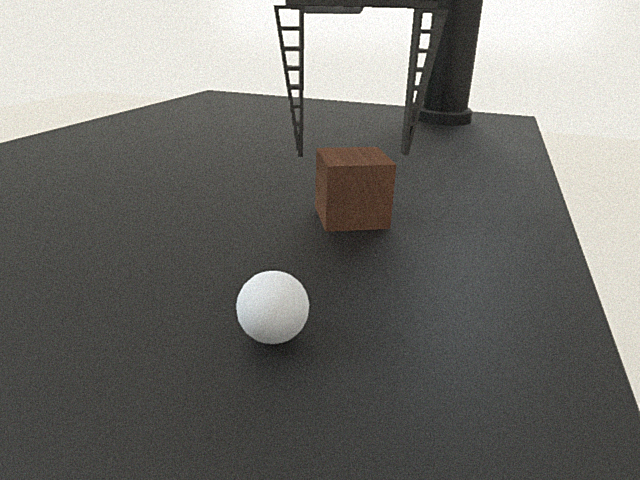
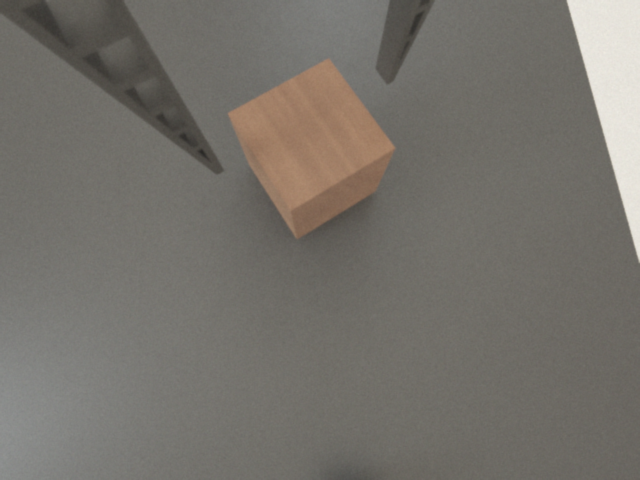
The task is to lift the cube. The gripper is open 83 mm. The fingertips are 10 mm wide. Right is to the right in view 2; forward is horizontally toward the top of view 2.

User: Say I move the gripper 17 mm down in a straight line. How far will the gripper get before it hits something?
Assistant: All the way
